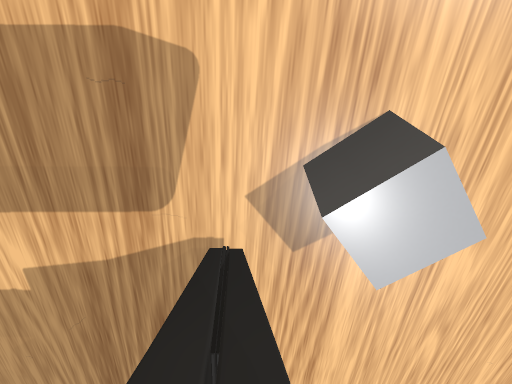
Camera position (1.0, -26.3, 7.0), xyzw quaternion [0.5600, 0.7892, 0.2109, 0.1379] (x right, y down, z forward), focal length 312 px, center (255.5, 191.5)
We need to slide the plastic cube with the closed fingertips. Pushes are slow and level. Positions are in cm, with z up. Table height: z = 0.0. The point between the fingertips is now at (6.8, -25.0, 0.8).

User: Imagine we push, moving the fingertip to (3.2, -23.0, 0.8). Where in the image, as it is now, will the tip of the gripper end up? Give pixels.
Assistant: (355, 178)

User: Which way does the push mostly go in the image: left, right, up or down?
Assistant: right

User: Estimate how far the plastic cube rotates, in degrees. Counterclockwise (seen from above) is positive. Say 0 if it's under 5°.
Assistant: -38
